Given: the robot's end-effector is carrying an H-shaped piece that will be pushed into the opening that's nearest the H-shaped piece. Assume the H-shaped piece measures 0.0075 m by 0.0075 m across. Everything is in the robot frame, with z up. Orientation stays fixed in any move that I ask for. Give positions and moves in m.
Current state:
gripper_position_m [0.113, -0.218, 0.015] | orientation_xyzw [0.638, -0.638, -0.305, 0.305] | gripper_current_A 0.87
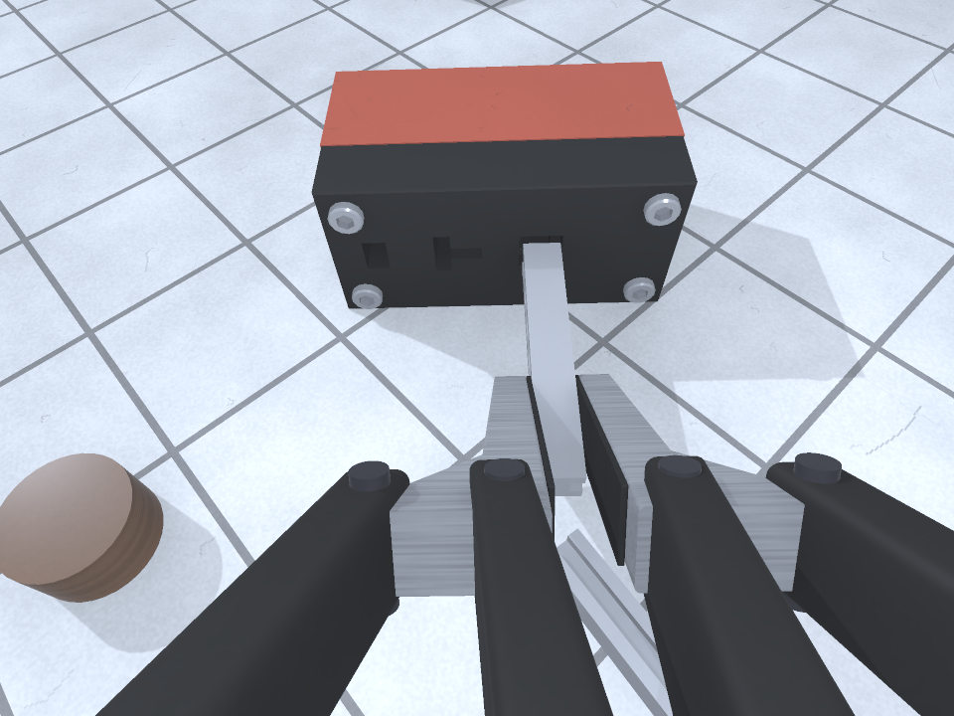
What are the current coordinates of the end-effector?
[0.113, -0.218, 0.015]
